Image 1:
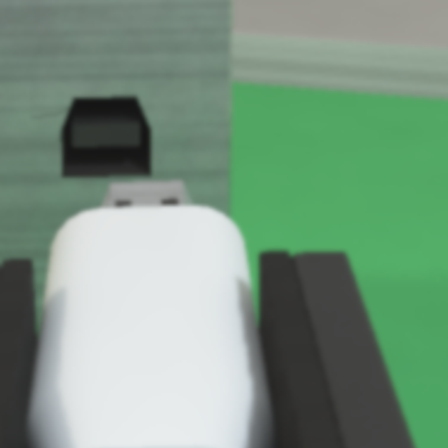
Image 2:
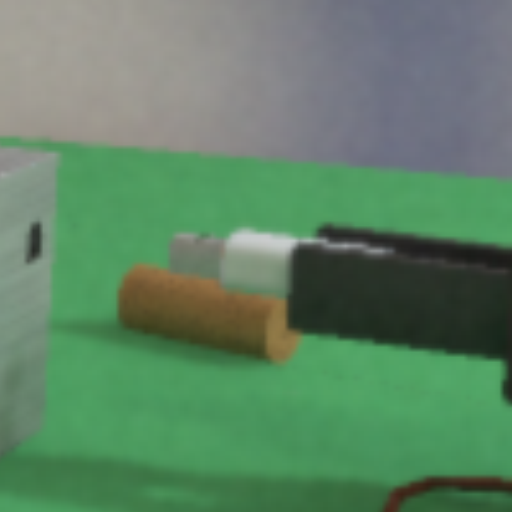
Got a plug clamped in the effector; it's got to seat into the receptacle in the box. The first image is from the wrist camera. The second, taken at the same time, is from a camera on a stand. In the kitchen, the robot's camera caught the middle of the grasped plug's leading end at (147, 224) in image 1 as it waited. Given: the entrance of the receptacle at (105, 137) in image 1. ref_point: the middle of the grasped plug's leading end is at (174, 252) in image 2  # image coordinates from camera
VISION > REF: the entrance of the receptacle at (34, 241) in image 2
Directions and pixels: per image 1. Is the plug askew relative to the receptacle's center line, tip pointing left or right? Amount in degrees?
0°
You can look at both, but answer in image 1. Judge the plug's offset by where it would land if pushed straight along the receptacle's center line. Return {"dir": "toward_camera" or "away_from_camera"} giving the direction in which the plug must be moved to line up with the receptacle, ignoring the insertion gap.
{"dir": "away_from_camera"}
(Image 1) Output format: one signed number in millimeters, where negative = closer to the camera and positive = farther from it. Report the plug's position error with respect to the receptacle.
-0.9
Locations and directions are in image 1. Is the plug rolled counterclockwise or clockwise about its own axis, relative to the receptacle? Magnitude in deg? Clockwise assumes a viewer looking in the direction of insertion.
1° counterclockwise
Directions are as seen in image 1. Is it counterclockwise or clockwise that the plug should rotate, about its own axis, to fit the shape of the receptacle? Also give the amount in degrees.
1° clockwise
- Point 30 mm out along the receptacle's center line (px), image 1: (101, 239)
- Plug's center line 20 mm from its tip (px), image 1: (148, 318)
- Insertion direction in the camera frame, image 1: [0.04, -0.39, 0.92]
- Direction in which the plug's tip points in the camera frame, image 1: [0.05, -0.39, 0.92]
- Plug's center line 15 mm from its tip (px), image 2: (244, 261)
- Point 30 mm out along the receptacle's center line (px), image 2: (172, 259)
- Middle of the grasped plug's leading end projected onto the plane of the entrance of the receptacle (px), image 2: (41, 234)
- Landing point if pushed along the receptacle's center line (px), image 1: (144, 127)
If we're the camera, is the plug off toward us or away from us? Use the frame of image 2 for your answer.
away from us
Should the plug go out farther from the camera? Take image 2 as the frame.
No
